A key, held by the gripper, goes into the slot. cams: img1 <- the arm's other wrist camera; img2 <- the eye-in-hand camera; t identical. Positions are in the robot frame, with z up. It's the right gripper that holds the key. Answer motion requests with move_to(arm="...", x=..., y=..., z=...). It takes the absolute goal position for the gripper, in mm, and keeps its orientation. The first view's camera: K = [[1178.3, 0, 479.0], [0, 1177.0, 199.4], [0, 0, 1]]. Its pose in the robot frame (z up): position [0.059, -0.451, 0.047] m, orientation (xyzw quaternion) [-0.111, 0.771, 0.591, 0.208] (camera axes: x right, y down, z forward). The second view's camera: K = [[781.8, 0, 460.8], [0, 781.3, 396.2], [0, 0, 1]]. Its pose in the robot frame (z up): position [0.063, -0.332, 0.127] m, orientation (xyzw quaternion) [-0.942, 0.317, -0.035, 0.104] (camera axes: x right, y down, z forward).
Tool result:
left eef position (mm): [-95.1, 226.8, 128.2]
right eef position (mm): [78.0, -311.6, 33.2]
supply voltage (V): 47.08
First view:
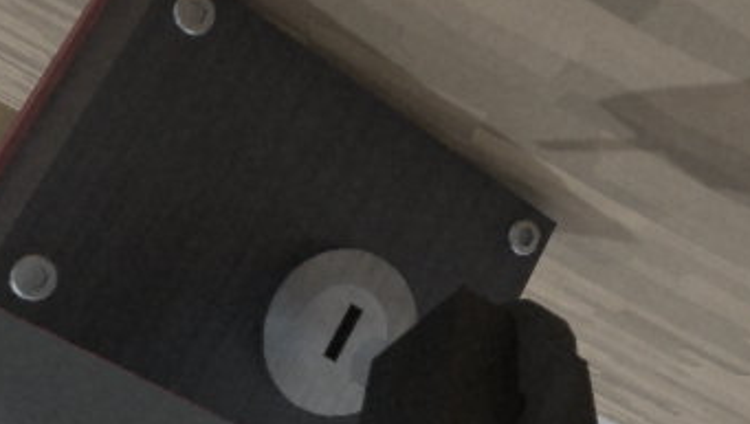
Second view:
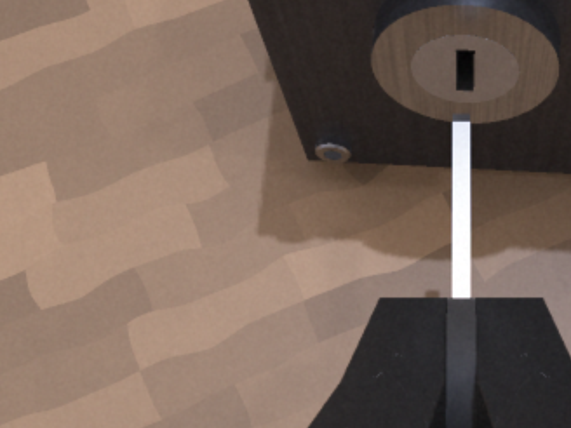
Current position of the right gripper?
[78.0, -311.6, 33.2]
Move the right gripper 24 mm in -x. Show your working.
Now at [78.0, -311.6, 33.2]
Move by [-24.0, 0.0, 0.0]
x: 78.0 - 24.0 = 54.0
y: -311.6 + 0.0 = -311.6
z: 33.2 + 0.0 = 33.2
=> move_to(arm="right", x=54.0, y=-311.6, z=33.2)
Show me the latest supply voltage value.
47.08 V
